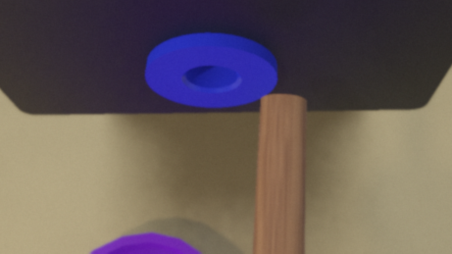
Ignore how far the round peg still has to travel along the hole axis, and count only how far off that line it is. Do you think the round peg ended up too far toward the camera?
Yes

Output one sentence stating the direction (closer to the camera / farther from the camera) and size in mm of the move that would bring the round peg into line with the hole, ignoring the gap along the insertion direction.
Move it 9 mm farther from the camera.

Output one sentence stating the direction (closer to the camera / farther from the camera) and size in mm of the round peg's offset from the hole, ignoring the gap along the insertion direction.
The round peg is 9 mm closer to the camera.

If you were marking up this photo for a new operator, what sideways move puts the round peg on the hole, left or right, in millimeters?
Left, 13 mm

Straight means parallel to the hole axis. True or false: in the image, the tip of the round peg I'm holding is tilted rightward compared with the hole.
True

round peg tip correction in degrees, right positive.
-4

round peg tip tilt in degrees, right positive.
4

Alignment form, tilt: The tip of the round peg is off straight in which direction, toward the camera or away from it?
The tip is off straight by 11° toward the camera.

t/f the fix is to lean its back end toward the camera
true

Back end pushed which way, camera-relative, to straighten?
Toward the camera.
